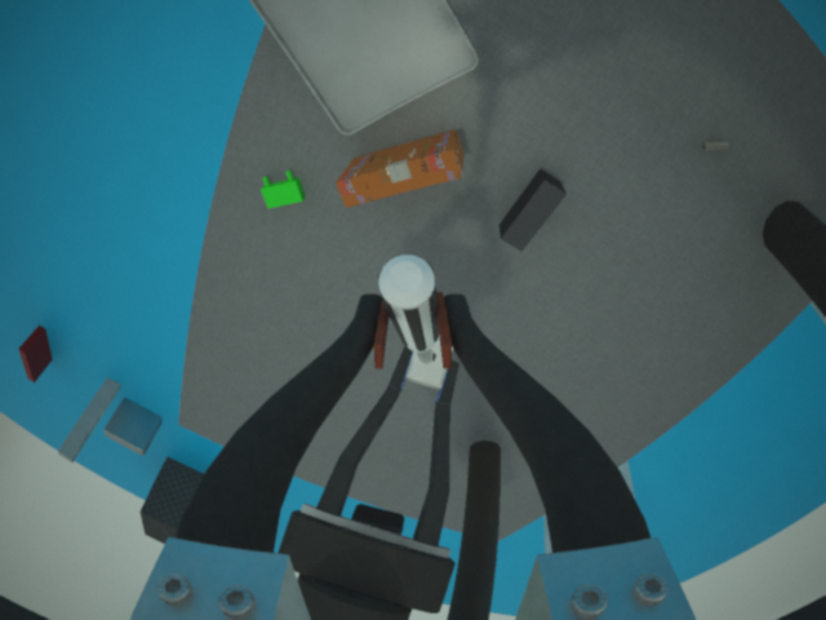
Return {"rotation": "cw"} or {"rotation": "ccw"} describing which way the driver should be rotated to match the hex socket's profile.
{"rotation": "cw"}

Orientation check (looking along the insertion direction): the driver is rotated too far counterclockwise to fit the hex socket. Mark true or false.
True

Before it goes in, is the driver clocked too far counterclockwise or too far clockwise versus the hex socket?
counterclockwise

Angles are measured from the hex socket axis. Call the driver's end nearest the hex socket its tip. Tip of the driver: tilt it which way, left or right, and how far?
5° to the left

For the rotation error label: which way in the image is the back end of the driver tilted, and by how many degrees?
Left, 5°

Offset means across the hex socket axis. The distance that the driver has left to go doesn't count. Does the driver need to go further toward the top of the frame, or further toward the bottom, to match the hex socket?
Further toward the top

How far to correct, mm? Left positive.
-4.0 mm
